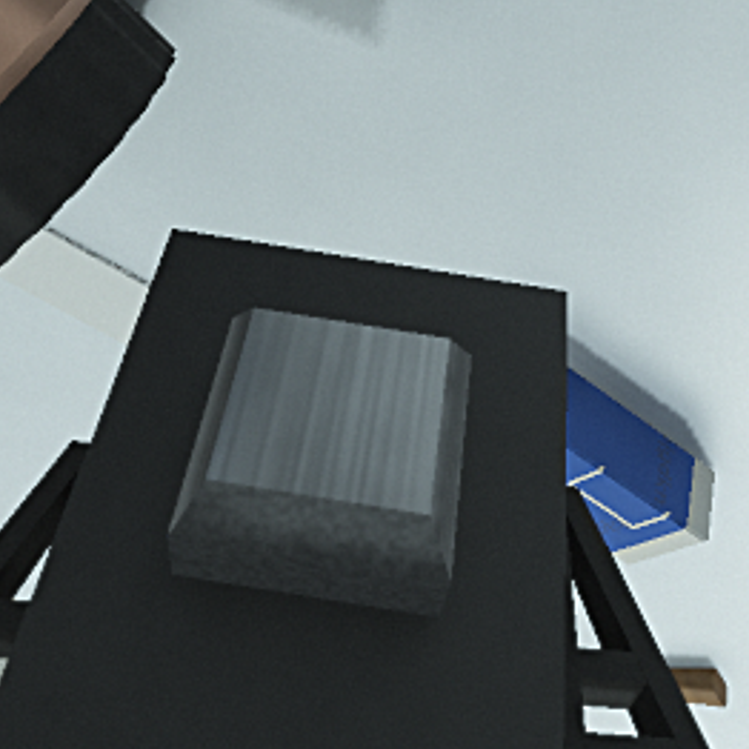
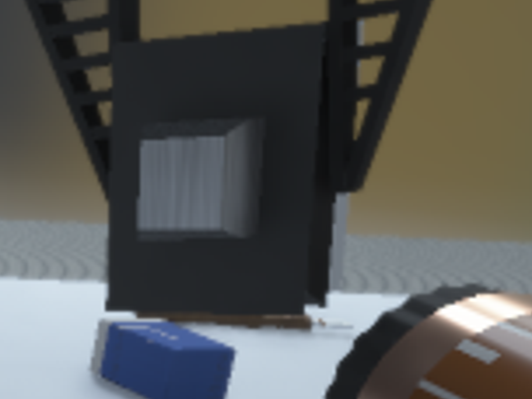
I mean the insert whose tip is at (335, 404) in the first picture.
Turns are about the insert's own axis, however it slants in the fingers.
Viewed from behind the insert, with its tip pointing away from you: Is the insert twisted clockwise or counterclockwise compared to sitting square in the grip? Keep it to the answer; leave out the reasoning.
counterclockwise
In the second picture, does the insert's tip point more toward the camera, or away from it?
toward
